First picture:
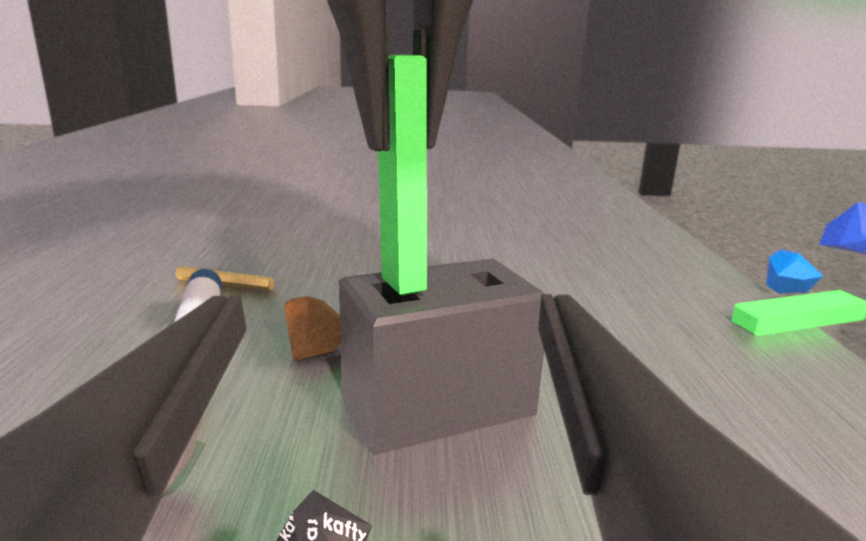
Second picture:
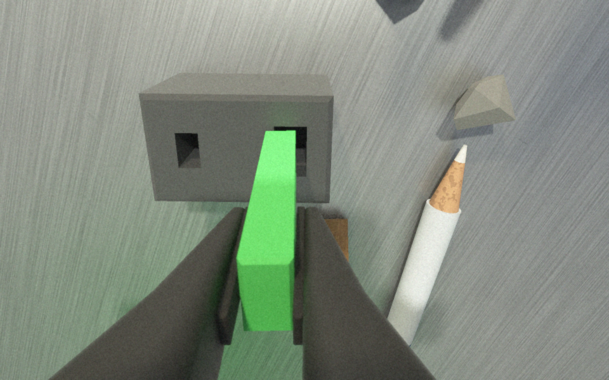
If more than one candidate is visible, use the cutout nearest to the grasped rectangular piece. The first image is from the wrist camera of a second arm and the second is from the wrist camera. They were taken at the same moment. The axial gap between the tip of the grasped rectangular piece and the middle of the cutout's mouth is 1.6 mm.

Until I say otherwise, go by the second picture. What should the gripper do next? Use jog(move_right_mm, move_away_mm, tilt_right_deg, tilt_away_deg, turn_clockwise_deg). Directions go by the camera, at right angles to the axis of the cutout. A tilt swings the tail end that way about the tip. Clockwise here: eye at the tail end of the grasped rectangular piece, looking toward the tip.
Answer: jog(2.6, -0.4, -2, -2, 1)
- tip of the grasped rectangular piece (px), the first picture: [403, 285]
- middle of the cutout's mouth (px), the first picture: [395, 291]
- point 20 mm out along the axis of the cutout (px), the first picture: [396, 228]
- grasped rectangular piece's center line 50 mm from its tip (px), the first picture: [400, 115]
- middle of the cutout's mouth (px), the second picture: [290, 152]
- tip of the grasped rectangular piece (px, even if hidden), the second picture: [281, 153]
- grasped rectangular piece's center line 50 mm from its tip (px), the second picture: [272, 245]
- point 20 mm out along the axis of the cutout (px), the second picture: [287, 176]
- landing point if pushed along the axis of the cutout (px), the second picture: [281, 152]
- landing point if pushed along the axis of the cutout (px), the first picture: [403, 290]

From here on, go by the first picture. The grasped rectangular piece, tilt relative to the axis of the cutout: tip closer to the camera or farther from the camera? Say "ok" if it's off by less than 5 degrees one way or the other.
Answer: ok

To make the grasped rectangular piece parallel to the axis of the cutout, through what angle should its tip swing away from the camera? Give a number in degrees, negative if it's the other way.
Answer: +1
